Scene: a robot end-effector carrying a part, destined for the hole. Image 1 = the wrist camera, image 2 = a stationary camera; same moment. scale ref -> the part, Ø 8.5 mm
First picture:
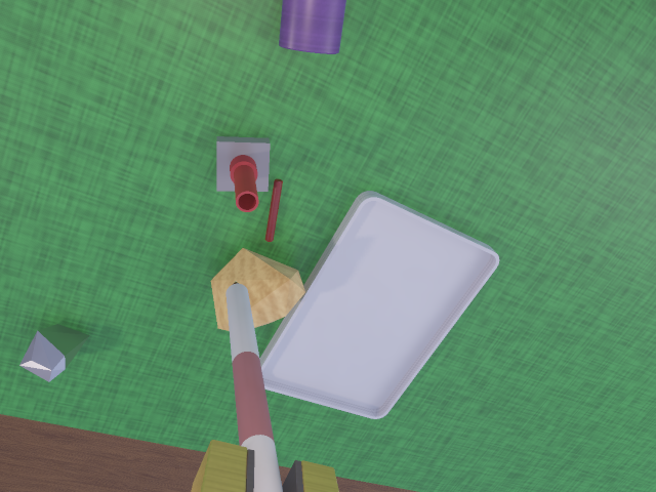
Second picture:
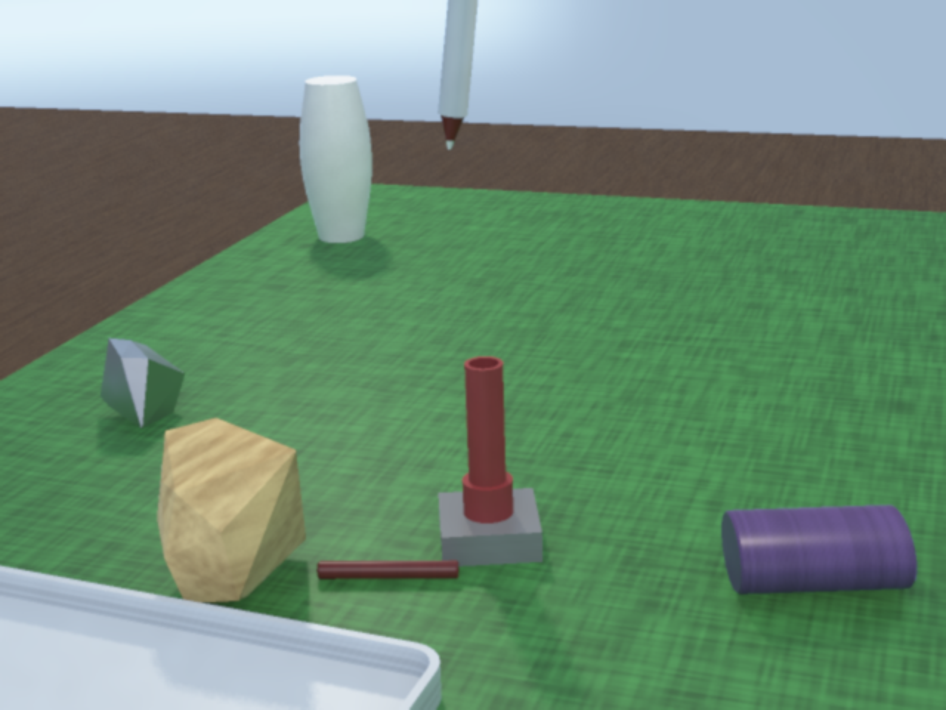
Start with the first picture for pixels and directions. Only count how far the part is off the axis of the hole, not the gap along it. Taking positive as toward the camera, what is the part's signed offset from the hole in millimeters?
-6.8 mm
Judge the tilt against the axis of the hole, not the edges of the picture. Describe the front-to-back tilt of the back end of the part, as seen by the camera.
Leaning toward the camera
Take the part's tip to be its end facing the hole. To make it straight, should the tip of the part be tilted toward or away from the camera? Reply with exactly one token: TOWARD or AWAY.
TOWARD
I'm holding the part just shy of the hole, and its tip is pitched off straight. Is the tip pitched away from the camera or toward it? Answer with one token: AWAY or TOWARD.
AWAY
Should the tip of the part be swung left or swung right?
It should be swung right.
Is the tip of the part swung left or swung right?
It's swung left.
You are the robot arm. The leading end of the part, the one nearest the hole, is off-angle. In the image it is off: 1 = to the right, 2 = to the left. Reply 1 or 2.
2
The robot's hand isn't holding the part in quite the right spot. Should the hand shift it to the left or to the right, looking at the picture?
It should shift it to the right.
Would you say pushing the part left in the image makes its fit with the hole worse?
Yes
